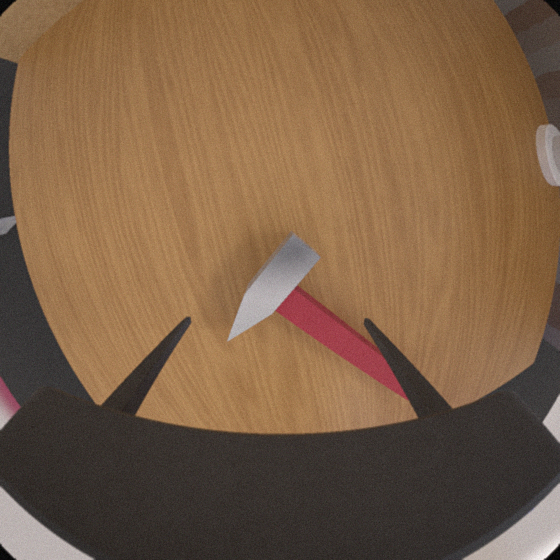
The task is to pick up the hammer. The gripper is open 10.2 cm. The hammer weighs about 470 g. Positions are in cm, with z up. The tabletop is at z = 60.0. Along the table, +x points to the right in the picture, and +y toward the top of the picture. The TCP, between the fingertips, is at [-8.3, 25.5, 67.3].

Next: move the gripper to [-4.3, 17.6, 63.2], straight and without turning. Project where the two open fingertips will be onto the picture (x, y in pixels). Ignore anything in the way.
[266, 378] and [377, 373]

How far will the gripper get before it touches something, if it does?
All the way

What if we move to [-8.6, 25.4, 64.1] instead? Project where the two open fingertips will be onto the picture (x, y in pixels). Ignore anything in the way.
[202, 300] and [346, 301]

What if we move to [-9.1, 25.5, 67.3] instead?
[179, 318] and [351, 321]

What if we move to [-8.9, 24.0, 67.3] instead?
[186, 340] and [351, 342]

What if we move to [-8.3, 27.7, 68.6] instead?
[176, 291] and [377, 294]

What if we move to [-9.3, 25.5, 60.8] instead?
[205, 284] and [327, 285]

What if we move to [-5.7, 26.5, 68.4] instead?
[228, 313] and [413, 312]

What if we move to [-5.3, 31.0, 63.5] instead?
[245, 218] and [392, 224]
